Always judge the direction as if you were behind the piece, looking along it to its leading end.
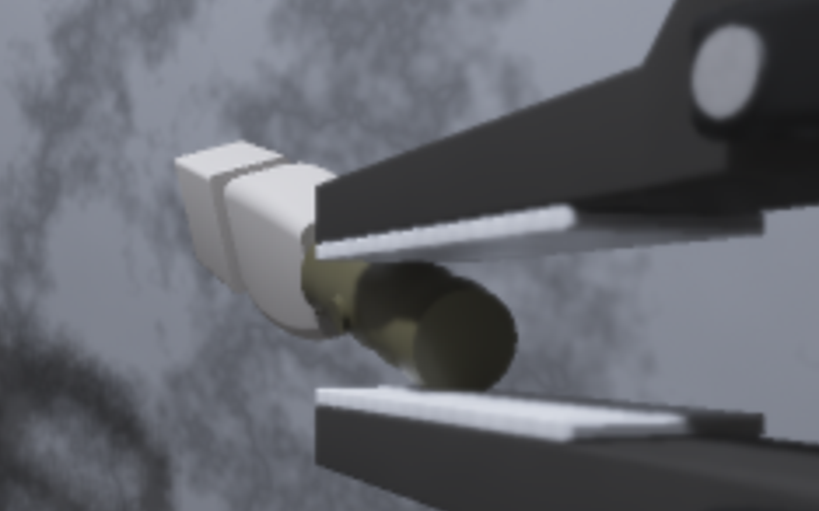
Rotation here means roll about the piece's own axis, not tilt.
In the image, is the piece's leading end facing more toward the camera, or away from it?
Away

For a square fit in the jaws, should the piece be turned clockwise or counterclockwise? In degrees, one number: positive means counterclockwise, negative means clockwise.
-16
